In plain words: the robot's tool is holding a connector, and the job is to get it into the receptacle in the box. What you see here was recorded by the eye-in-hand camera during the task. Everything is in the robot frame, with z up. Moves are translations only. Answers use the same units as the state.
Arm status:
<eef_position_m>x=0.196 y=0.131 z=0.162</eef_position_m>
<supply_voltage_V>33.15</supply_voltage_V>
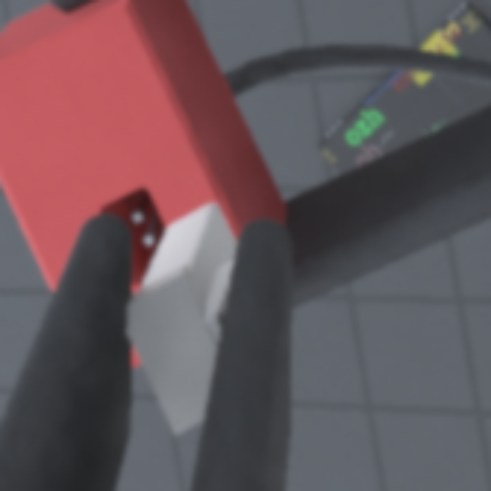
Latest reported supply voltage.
33.15 V
